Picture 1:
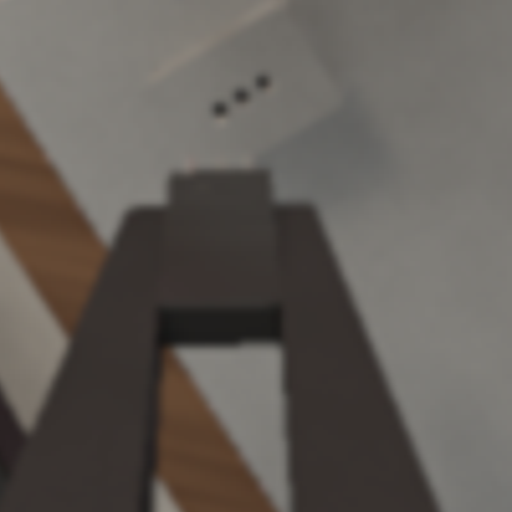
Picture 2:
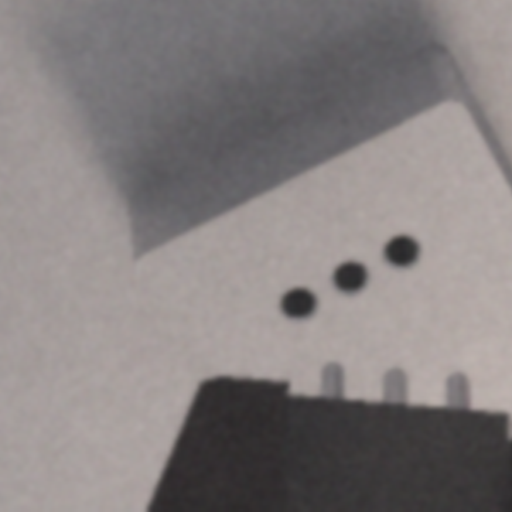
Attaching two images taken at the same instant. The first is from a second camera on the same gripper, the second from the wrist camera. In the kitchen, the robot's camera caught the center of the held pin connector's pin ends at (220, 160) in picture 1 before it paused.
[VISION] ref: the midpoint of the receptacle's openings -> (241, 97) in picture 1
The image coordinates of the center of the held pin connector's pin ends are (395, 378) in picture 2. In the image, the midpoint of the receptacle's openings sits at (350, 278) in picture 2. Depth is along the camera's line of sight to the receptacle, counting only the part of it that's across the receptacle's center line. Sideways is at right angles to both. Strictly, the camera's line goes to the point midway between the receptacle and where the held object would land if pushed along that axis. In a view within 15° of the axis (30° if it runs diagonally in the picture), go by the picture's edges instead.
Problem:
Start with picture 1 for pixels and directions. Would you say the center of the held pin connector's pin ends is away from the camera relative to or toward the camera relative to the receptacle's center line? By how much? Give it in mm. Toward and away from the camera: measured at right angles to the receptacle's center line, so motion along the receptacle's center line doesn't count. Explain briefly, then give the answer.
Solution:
Picture 1: tip at (220, 160), receptacle at (241, 97)
Picture 2: tip at (395, 378), receptacle at (350, 278)
Let g be the gap along the axis, d the offset away from picture 1's camera, and s the offset to the right in picture 1
s ≈ 0.5 mm
In picture 1 it looks 5.7 mm out along the axis: 0.3 g + 0.95 d = 5.7
In picture 2 it looks 4.3 mm out along the axis: 0.48 g - 0.68 d - 0.56 s = 4.3
Solving: g = 12.5 mm, d = 2.1 mm
Final answer: 2.1 mm away
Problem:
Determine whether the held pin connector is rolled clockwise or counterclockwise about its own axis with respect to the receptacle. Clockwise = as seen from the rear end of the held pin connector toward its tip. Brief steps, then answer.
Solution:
Across its tip, its midline runs from (186, 160) to (255, 159)
Matched to the receptacle, that would run from (192, 177) to (249, 142)
So it's rolled about 32° clockwise
Final answer: Clockwise
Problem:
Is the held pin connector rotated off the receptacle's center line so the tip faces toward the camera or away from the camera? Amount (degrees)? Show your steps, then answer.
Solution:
Tip at (220, 160)
20 mm back along its center line: (220, 265)
If it were straight, that would be at (185, 244)
The difference has a component of 6.5 px away from the camera
At about 12.53 px/mm, that's 6.5 / 12.53 = 0.5 mm
Its rear end leans asin(0.5 / 20) = 1° that way, so its tip points toward the camera
Final answer: 1° toward
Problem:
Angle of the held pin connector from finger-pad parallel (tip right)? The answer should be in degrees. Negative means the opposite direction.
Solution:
0
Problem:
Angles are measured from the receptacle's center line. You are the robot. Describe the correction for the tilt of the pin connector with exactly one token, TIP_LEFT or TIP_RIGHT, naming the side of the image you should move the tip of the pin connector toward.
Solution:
TIP_RIGHT
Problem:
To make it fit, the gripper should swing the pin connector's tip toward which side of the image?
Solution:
Right
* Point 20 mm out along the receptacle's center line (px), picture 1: (212, 166)
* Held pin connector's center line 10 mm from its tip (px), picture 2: (394, 489)
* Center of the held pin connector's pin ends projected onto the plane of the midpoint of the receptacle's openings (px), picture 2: (362, 236)
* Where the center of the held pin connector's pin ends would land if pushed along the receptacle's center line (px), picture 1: (238, 118)
